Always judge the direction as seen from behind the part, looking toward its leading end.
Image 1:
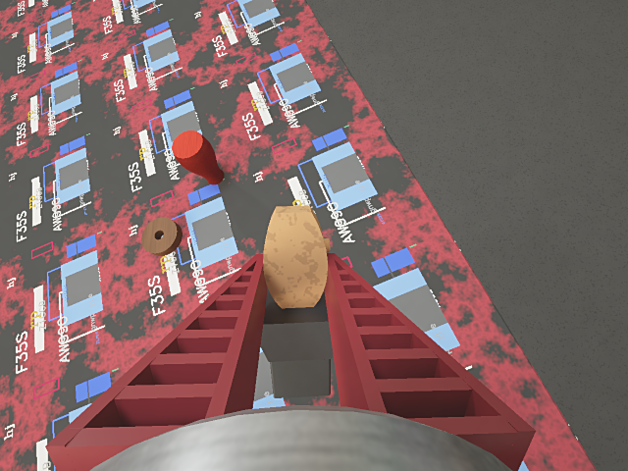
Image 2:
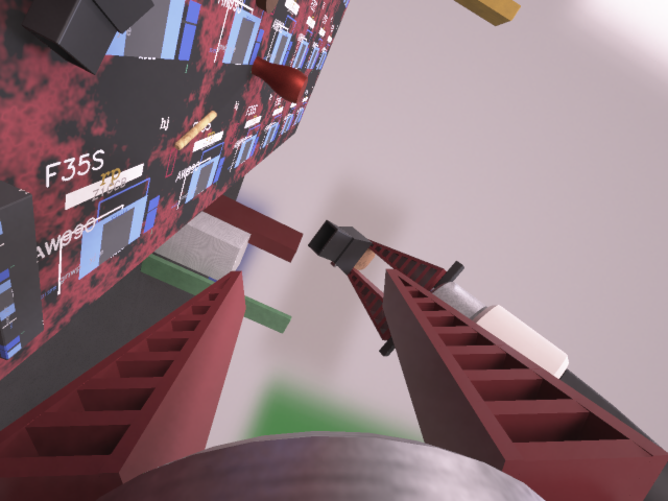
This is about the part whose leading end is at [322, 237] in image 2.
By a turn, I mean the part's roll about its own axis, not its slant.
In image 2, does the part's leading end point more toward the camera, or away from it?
toward
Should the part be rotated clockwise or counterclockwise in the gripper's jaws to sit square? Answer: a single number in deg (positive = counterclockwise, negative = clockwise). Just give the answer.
0
